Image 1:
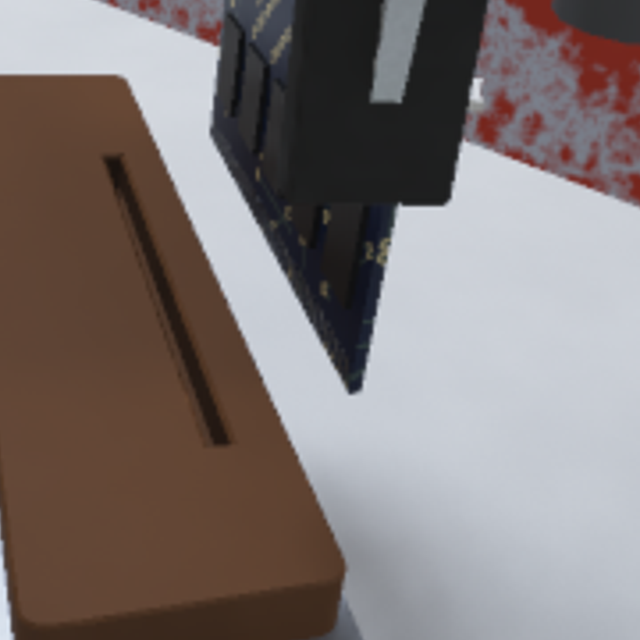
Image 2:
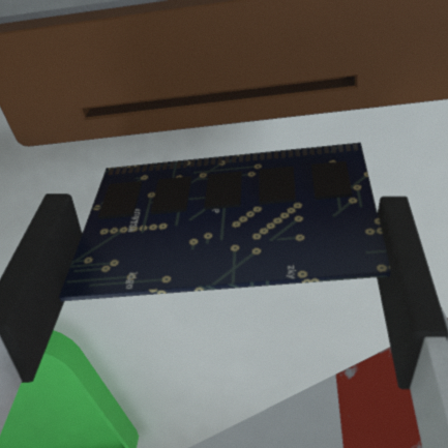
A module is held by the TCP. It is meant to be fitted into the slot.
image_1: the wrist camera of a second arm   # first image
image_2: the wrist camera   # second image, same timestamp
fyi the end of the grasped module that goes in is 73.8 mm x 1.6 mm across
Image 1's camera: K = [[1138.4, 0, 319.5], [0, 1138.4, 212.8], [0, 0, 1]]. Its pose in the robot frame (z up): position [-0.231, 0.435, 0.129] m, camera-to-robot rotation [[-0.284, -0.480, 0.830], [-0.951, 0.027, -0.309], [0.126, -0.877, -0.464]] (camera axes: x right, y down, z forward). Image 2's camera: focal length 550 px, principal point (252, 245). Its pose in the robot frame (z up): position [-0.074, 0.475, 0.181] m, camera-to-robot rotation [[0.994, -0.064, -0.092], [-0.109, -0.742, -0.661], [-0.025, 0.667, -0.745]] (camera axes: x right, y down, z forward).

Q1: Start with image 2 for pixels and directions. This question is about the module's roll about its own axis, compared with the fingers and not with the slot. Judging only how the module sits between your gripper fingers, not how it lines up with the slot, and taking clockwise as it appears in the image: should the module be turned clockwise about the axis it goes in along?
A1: Yes
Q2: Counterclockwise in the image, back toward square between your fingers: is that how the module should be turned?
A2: No
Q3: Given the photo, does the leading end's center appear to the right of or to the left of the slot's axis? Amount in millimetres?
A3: right, 6 mm
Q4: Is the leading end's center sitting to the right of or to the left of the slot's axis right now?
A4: right
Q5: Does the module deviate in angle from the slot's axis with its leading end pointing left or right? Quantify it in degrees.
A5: left, 0.7 degrees
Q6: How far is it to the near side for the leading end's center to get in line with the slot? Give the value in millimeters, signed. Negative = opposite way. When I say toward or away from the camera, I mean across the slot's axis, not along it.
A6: +16
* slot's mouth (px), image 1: (155, 271)
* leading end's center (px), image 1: (271, 241)
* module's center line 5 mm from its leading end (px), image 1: (275, 211)
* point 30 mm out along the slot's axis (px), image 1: (169, 72)
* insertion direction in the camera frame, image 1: [-0.13, 0.88, 0.46]
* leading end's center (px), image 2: (231, 157)
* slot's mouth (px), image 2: (215, 98)
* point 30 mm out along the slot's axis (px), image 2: (205, 159)
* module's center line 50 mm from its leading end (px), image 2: (220, 285)
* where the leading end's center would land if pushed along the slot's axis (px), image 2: (231, 151)
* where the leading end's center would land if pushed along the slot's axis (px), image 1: (269, 259)
